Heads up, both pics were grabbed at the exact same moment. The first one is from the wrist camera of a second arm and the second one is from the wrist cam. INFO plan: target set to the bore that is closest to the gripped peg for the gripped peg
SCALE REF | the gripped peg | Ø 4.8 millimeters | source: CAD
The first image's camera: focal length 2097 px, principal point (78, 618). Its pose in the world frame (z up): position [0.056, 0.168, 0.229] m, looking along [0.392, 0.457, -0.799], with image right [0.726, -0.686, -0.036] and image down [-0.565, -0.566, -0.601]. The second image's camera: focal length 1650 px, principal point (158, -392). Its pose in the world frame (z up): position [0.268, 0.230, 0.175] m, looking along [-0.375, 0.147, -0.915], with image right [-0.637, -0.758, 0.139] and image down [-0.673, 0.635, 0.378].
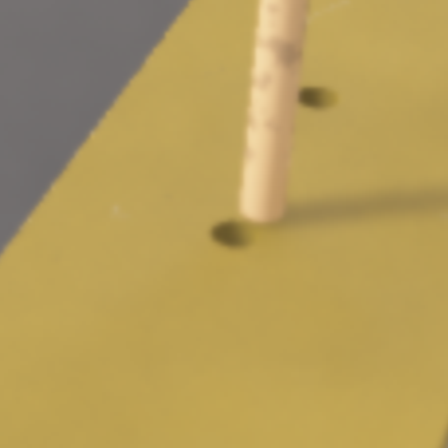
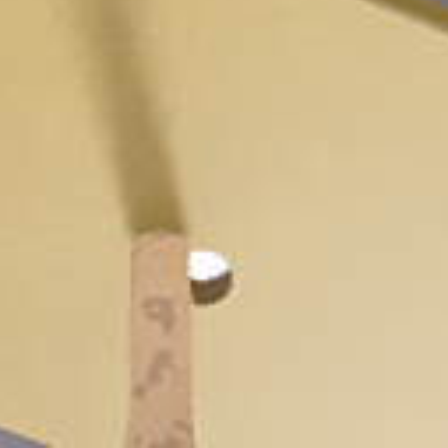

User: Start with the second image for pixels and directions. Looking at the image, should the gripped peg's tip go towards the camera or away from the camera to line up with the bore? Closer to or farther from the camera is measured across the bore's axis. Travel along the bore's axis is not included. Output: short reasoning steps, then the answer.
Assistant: The second image: tip at (160, 254), bore at (200, 279)
The first image: tip at (262, 209), bore at (235, 234)
Let g be the gap along the axis, d the offset away from the second image's camera, and s the offset to the right in the second image
s ≈ -3.3 mm
In the second image it looks -1.7 mm out along the axis: 0.64 g + 0.76 d + 0.01 s = -1.7
In the first image it looks 2.9 mm out along the axis: 0.85 g - 0.07 d - 0.52 s = 2.9
Solving: g = 1.1 mm, d = -3.1 mm
Answer: Away

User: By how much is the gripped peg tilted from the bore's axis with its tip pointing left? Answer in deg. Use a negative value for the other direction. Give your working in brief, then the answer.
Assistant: Tip at (160, 254)
10 mm back along its center line: (160, 346)
If it were straight, that would be at (155, 345)
The difference has a component of 5.4 px right
At about 13.46 px/mm, that's 5.4 / 13.46 = 0.4 mm
Its back end leans asin(0.4 / 10) = 2° that way, so its tip points left
Answer: 2
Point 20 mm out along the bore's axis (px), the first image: (251, 61)
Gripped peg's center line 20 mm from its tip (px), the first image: (280, 40)
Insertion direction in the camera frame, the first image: [-0.03, 0.74, 0.67]
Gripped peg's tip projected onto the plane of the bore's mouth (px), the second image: (161, 245)
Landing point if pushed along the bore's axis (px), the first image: (261, 218)
